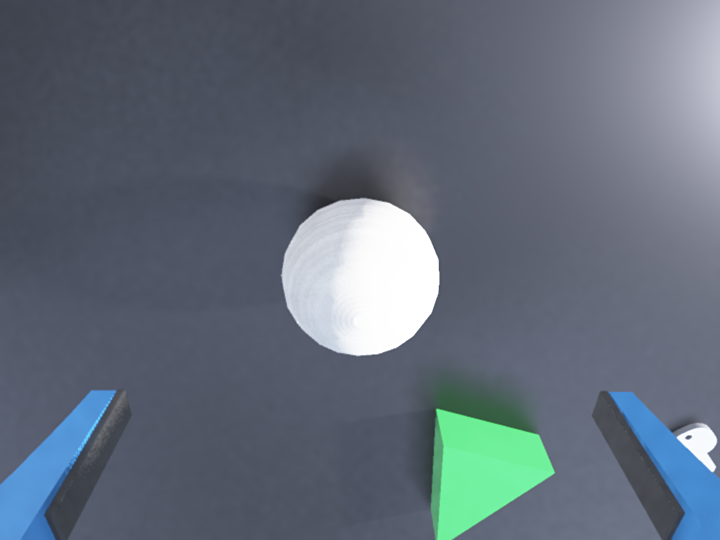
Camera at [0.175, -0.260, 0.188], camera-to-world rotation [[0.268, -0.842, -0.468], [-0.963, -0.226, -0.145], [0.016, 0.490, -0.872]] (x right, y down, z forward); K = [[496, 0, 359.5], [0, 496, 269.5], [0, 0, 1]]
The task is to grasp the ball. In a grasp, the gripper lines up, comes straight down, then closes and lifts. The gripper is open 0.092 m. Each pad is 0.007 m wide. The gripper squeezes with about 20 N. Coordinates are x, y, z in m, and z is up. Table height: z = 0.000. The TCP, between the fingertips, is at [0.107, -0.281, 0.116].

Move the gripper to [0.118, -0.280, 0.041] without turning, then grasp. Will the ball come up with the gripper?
No.

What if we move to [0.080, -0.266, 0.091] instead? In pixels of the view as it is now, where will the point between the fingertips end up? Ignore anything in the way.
[280, 398]

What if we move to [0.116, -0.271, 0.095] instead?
[333, 297]

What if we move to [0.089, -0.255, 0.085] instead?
[247, 346]

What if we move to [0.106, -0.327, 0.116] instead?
[572, 447]

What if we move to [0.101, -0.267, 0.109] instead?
[292, 389]

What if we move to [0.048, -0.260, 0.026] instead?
[269, 338]
